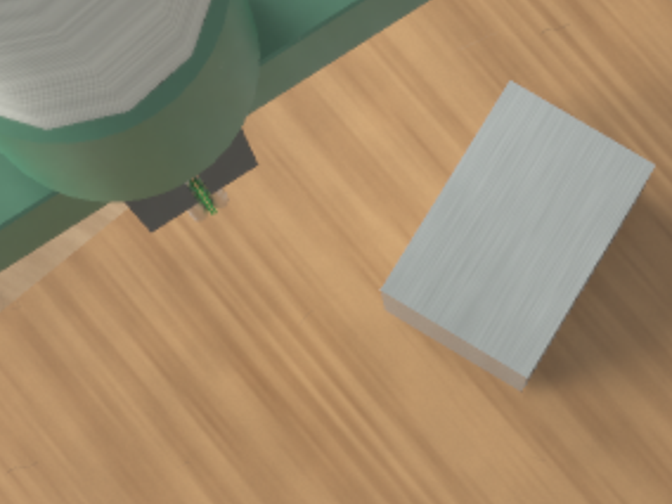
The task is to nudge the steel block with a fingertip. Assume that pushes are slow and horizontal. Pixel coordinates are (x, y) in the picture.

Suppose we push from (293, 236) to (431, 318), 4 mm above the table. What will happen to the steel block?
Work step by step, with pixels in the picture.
In the picture, it goes mostly right.
The center of mass is at (516, 239). Projected to the push's height, it's at (514, 249).
The push's line passes below the center of mass.
Pushing right, below the center of mass, turns it counterclockwise.
Answer: It slides, and turns counterclockwise by about 30° (seen from above).
